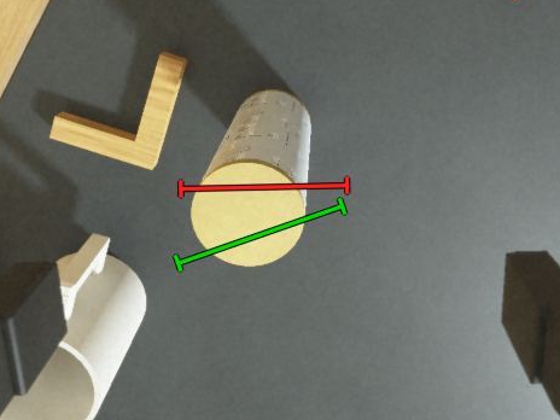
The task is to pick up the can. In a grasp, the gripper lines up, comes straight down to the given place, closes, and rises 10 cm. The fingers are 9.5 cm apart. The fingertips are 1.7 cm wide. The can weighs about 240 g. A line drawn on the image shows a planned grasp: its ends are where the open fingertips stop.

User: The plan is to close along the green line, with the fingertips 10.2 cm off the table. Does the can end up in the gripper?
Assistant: No
